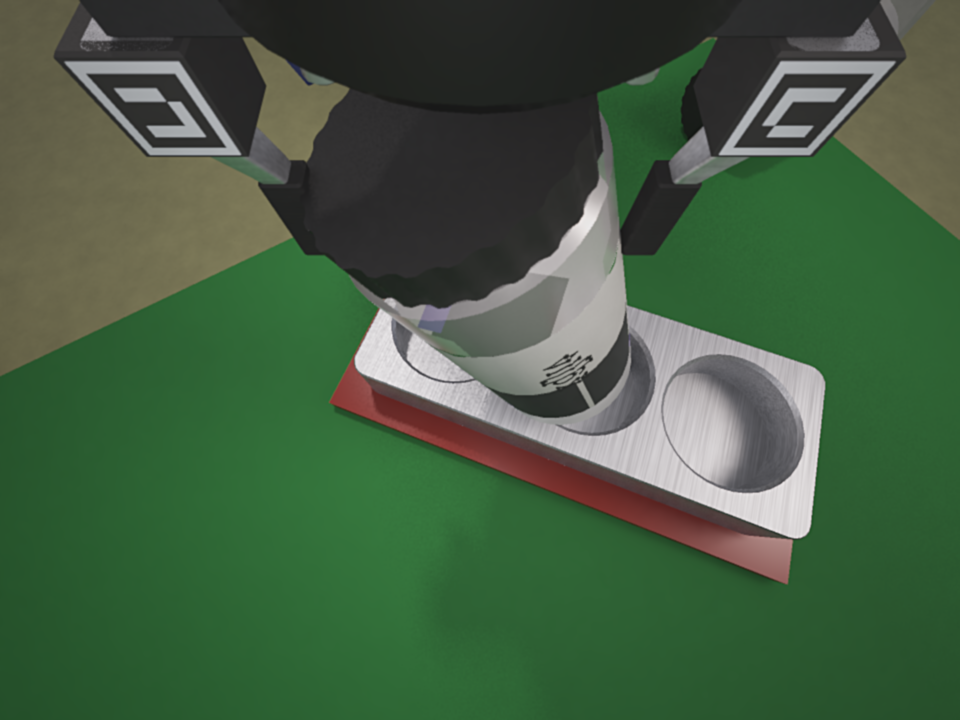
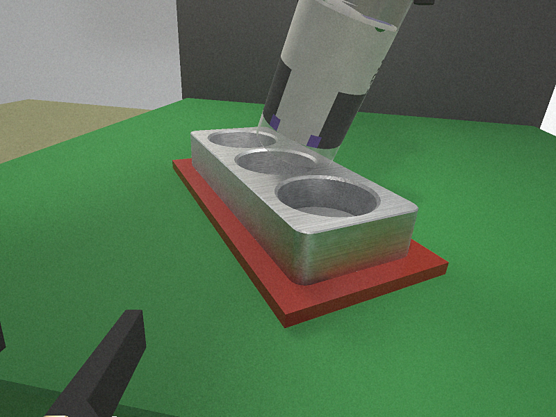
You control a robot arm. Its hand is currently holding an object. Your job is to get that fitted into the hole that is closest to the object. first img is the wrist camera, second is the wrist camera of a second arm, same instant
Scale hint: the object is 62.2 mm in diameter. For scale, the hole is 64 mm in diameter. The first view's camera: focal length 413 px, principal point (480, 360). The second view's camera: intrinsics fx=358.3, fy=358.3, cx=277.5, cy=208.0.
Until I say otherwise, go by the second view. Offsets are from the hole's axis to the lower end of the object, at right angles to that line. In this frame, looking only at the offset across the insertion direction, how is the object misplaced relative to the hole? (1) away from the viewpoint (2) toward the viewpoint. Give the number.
2

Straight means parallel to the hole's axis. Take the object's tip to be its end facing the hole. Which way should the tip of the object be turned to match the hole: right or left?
Right

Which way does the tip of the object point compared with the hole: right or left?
Left

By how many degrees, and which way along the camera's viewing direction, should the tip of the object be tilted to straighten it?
13° toward the camera

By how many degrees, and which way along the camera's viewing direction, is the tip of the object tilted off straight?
13° away from the camera

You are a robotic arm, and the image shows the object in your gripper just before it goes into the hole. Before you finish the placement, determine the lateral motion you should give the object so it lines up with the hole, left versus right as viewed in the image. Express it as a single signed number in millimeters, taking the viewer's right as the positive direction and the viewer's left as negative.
-13.5 mm
